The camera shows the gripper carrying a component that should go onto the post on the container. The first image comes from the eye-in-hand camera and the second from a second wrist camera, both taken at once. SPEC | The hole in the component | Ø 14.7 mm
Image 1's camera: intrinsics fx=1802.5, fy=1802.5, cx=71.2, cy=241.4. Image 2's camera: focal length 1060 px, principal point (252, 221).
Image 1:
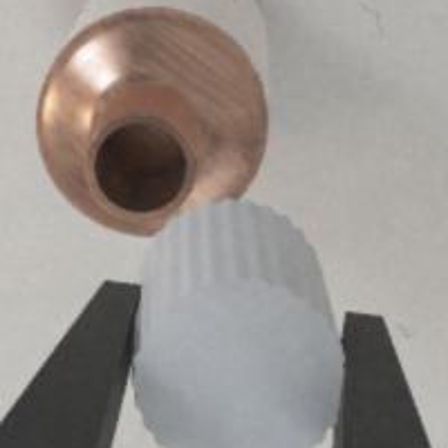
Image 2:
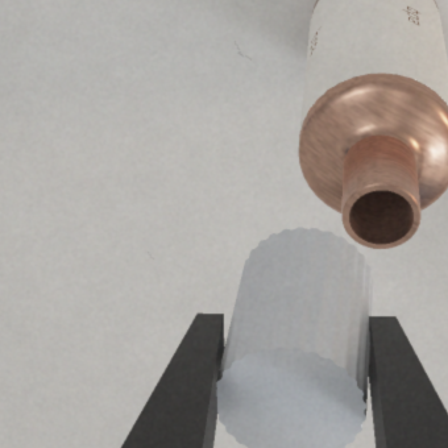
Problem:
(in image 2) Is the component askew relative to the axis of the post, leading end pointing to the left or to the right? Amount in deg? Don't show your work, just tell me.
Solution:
Right, 3°
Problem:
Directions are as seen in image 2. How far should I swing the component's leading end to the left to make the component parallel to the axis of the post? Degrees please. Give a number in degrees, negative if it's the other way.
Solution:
3
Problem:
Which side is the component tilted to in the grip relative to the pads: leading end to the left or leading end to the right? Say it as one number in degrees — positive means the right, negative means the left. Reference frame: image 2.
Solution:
5
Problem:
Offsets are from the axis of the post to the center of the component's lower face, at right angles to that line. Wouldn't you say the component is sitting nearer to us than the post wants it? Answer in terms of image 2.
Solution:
Yes
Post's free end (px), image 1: (140, 168)
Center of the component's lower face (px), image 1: (229, 288)
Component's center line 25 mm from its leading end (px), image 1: (237, 369)
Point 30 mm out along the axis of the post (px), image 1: (123, 236)
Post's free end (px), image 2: (381, 217)
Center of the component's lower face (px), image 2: (307, 282)
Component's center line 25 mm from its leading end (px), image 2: (291, 392)
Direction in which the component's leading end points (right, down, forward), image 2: [0.13, -0.54, 0.83]
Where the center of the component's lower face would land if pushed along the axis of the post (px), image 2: (313, 190)
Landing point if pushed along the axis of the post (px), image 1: (233, 220)
